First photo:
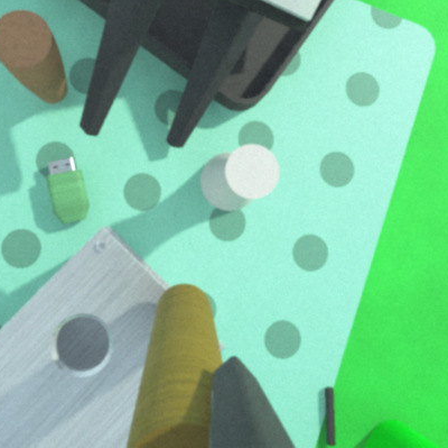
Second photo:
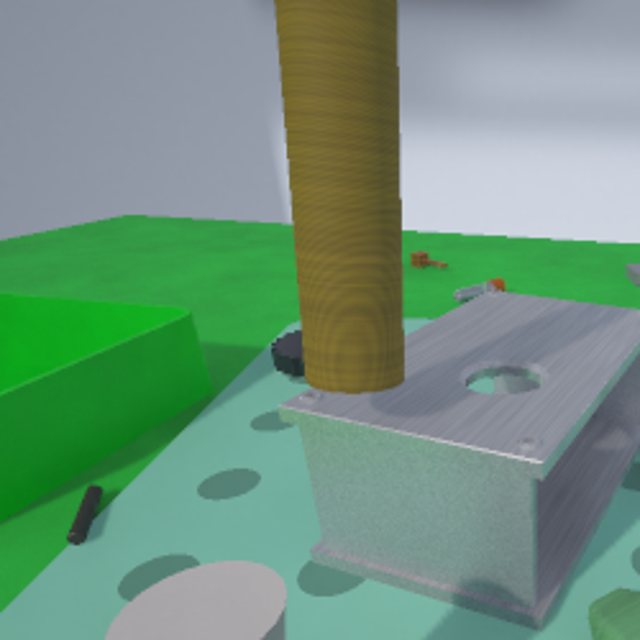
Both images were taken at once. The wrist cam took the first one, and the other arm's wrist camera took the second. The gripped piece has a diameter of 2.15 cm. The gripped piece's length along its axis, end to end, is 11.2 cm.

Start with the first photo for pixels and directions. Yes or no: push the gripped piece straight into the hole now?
No. Tilt the gripped piece's back end 5.7° right and 5.0° toward the top of the picture, pivoting on its leading end. Shift the gripped piece 40.1 mm left and 14.6 mm toward the bottom of the picture. Then slide it straight in.

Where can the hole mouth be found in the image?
[82, 344]

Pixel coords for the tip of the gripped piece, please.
[184, 310]

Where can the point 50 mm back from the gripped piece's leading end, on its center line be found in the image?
[183, 356]

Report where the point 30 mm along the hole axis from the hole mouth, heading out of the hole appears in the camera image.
[72, 366]

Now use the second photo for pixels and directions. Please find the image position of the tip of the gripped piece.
[356, 378]

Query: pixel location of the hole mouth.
[504, 375]

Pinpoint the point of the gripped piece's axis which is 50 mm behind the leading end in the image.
[344, 136]

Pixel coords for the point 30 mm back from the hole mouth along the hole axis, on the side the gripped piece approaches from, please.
[501, 267]

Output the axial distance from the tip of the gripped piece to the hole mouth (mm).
11.2 mm

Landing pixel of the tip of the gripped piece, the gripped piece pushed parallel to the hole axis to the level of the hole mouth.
[363, 422]

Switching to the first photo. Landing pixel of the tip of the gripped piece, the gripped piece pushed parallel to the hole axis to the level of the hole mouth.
[181, 306]
